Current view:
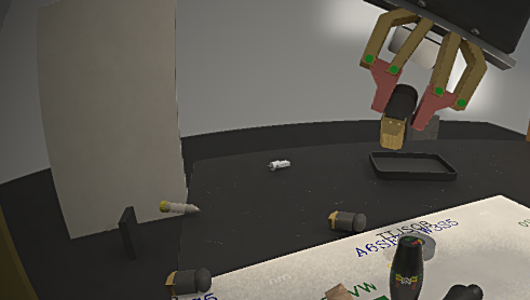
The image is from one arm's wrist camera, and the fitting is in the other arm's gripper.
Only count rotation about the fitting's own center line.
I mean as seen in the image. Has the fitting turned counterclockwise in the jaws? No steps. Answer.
yes

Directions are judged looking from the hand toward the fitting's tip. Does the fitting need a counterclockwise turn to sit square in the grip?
yes

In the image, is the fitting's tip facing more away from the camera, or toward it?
toward
